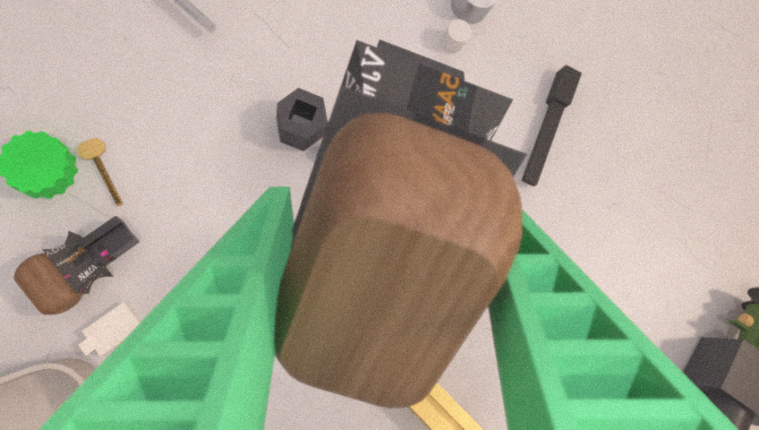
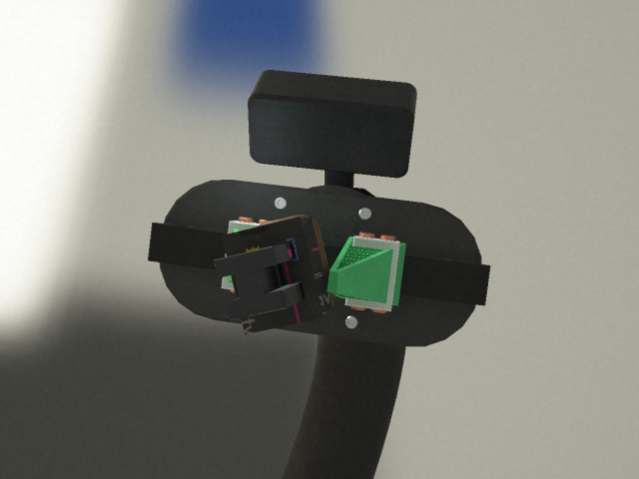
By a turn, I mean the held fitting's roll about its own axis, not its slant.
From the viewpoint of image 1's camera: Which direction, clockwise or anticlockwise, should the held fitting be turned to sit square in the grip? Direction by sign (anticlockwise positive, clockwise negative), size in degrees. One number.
20
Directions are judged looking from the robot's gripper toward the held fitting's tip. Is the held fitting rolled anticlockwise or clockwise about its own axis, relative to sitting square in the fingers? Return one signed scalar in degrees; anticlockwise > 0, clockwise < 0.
-20
